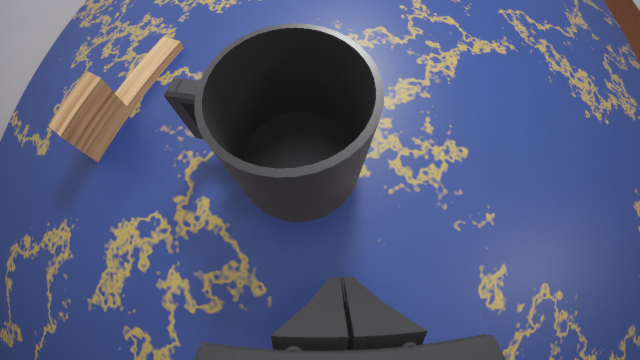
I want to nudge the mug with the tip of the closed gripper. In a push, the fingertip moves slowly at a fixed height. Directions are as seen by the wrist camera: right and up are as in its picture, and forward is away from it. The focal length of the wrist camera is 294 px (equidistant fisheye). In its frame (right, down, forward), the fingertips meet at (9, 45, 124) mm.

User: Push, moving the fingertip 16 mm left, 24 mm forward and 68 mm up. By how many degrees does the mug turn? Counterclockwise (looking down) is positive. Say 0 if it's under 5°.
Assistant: 9

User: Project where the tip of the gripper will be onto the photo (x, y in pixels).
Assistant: (307, 133)

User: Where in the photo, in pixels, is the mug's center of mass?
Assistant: (285, 136)

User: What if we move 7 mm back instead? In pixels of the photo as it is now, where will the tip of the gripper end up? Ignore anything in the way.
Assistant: (342, 286)
